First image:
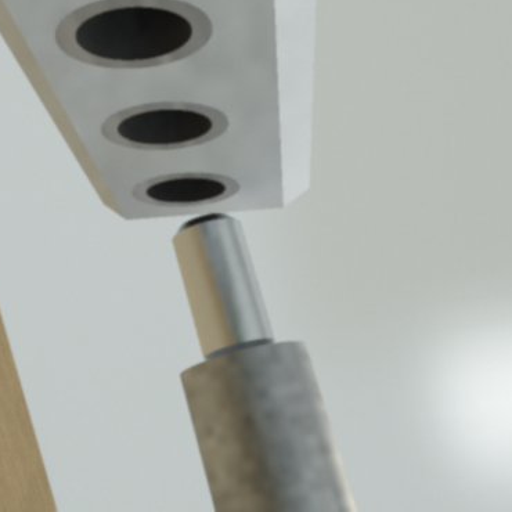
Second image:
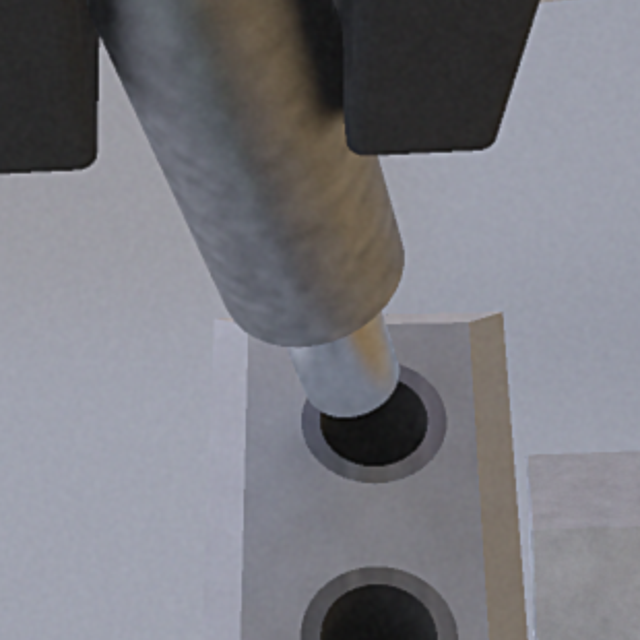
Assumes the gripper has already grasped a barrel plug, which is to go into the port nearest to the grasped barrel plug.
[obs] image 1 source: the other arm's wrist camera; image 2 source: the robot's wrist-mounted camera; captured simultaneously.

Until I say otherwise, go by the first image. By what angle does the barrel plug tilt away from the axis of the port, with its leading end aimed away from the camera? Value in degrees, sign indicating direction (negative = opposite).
0
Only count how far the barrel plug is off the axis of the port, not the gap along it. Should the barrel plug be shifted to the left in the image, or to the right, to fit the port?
It should be shifted to the left.
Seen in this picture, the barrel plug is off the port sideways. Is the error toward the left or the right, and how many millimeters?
Toward the right, 1.2 mm
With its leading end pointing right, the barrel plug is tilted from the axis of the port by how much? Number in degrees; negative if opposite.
-12
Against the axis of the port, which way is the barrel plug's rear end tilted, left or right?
Right
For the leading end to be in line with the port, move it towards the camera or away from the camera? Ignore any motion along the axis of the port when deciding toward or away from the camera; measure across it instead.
Towards
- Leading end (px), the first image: (203, 222)
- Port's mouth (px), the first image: (185, 190)
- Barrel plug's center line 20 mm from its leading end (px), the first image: (277, 483)
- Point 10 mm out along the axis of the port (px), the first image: (193, 317)
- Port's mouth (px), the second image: (373, 420)
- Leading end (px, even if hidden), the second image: (353, 383)
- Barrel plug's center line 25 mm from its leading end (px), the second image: (241, 81)
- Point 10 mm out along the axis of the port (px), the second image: (376, 322)
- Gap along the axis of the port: 2.4 mm
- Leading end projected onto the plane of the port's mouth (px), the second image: (353, 404)
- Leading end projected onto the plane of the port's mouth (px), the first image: (201, 193)
